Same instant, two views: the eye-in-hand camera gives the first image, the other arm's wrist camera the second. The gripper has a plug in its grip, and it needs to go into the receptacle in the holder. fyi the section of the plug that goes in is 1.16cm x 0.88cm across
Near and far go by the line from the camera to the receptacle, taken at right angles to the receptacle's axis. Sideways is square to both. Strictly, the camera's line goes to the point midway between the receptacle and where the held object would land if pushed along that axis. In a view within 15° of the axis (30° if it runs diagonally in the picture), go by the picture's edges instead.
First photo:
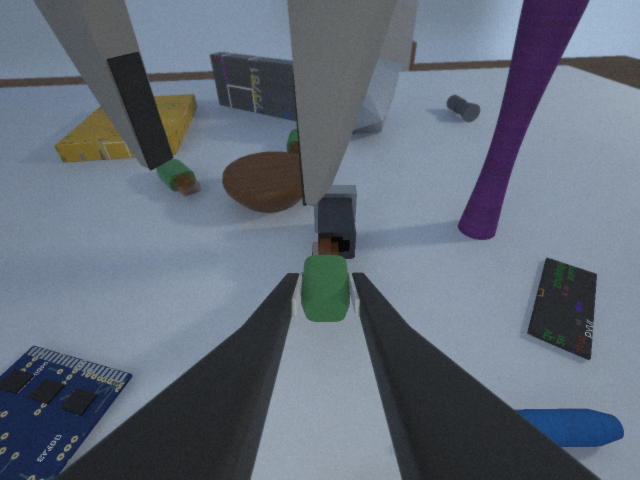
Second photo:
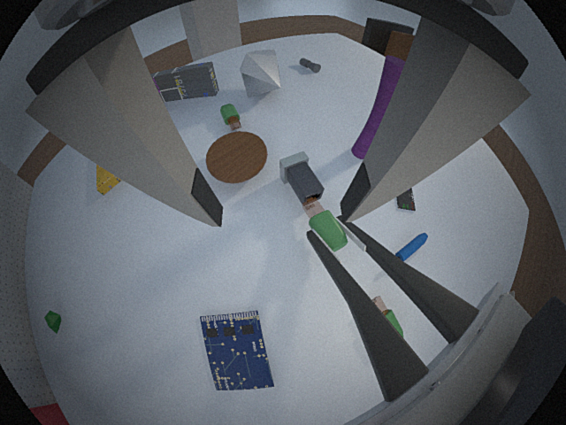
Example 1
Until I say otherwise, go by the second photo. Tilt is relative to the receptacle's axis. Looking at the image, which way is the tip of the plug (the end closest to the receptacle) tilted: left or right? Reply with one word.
left

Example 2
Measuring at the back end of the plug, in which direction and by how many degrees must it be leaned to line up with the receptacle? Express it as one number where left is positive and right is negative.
+3°

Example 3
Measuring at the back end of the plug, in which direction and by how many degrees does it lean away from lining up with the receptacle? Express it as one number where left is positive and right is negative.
-3°

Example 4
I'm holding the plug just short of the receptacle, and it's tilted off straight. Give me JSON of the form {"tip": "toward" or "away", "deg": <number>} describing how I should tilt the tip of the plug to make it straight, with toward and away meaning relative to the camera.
{"tip": "toward", "deg": 8}

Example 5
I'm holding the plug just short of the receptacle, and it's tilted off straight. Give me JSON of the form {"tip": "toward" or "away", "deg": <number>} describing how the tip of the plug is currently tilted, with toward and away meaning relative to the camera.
{"tip": "away", "deg": 8}

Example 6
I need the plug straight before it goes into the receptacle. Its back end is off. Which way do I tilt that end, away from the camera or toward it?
Away from the camera.

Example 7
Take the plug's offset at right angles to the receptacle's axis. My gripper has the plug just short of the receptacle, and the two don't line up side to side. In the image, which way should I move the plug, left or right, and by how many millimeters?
Right, 5.1 mm

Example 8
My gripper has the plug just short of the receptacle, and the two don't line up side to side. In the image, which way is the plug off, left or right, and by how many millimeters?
Left, 5.1 mm
